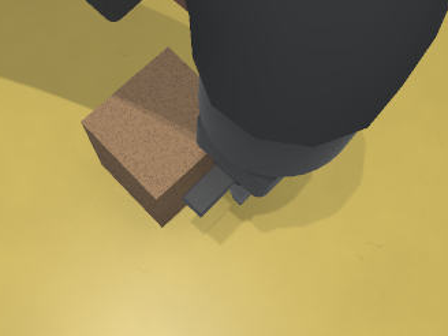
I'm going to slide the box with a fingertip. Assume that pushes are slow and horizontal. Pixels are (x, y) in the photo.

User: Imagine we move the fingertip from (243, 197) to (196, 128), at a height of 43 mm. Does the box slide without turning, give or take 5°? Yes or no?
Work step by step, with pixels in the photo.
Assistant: In the photo, it goes mostly up.
The center of mass is at (164, 144).
The push's line passes right of the center of mass.
Pushing up, right of the center of mass, turns it counterclockwise.
Answer: No
